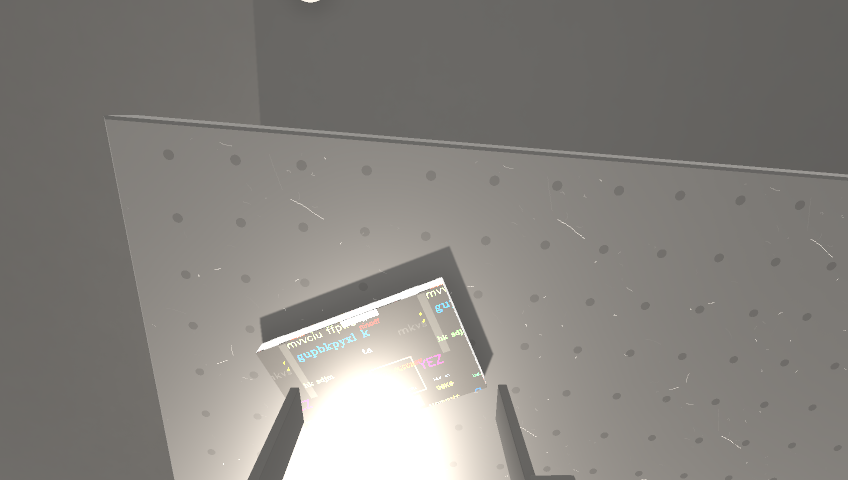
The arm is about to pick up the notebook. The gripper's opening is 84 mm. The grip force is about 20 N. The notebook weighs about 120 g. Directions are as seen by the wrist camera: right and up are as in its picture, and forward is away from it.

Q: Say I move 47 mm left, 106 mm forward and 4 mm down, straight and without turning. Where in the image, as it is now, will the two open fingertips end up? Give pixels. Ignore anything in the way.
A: (285, 344) and (401, 342)

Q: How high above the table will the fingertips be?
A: 3 mm

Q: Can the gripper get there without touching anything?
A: No

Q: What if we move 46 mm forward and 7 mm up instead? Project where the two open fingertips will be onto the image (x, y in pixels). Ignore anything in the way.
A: (329, 356) and (480, 354)

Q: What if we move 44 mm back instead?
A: (253, 469) and (524, 465)

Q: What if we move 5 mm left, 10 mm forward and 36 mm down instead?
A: (297, 472) and (481, 469)

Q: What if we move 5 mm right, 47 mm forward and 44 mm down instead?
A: (338, 445) and (489, 443)

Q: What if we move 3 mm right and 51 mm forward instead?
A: (336, 365) and (484, 363)

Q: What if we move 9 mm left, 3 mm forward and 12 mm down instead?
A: (284, 428) and (475, 425)

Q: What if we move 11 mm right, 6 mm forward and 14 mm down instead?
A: (330, 429) and (518, 426)
